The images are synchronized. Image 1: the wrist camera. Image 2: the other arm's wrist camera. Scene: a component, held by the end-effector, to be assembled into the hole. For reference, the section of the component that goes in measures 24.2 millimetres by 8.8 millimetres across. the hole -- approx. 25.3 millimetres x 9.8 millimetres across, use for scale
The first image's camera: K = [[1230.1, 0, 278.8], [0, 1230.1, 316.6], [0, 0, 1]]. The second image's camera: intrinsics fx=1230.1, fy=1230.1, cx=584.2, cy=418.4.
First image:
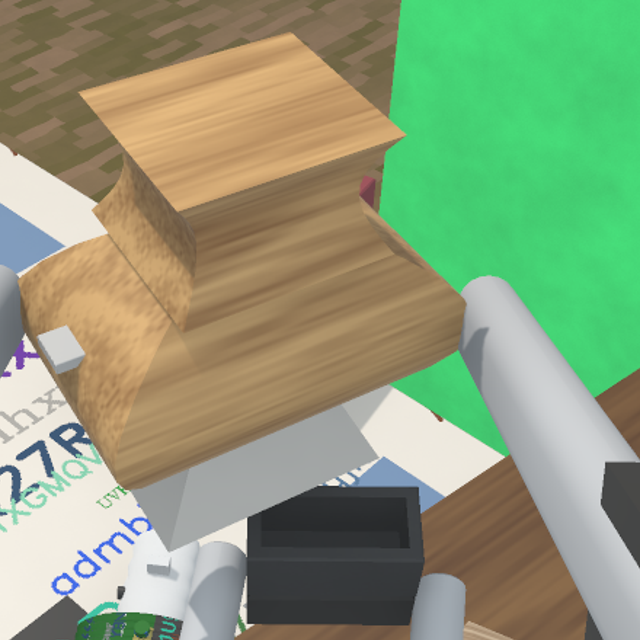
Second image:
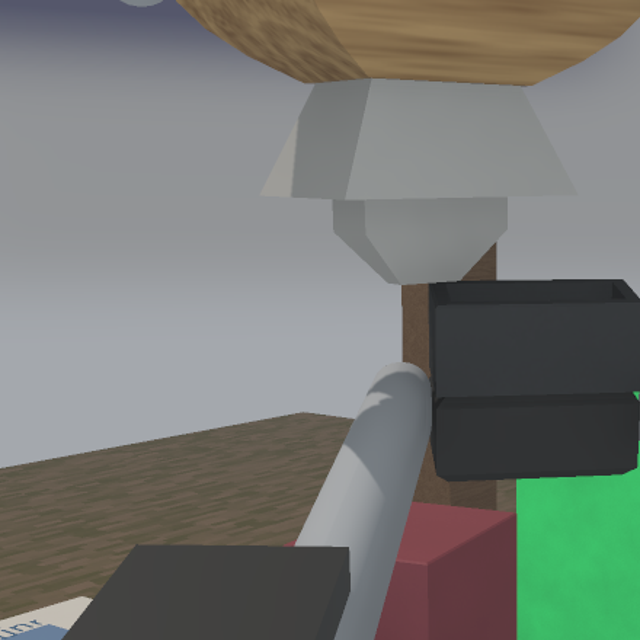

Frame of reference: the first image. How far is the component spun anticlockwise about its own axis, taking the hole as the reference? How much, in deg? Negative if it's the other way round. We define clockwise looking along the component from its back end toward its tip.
30
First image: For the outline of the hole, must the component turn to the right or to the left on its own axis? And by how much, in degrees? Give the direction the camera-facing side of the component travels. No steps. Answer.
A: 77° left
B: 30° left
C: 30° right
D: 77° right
B
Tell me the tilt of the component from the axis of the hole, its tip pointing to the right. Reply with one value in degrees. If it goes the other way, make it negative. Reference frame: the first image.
1
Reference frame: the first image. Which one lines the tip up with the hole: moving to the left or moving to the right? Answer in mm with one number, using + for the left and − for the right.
-16.0
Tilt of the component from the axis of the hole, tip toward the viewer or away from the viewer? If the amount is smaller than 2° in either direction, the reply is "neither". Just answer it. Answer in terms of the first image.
toward
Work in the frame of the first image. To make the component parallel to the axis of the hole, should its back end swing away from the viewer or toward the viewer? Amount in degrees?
9° toward
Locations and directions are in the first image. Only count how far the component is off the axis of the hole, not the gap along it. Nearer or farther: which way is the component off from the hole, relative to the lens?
Farther
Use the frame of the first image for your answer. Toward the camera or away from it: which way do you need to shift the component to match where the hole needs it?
Toward
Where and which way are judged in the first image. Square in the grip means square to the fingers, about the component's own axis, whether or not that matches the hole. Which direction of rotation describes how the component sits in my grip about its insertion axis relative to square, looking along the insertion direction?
Counterclockwise
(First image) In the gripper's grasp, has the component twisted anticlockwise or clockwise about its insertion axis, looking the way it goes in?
Anticlockwise
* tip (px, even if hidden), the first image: (242, 501)
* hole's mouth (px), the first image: (334, 521)
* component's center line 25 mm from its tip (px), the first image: (241, 402)
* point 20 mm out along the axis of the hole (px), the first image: (341, 460)
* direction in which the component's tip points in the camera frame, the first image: [-0.02, 0.73, 0.68]
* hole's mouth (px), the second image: (535, 291)
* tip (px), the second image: (424, 282)
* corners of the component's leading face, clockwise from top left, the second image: (387, 283), (445, 279), (459, 280), (401, 285)
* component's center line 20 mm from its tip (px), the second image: (420, 141)
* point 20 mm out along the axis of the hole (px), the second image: (538, 152)
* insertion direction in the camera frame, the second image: [-0.04, 0.94, 0.35]
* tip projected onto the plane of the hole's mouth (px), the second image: (424, 286)
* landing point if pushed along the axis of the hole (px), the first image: (242, 503)
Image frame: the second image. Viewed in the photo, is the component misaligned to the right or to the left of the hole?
Left
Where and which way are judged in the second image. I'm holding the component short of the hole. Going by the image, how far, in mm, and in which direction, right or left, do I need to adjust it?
16.2 mm, right
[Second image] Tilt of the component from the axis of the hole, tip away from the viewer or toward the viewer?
toward
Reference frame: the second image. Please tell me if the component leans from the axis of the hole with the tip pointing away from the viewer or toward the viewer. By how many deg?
9° toward
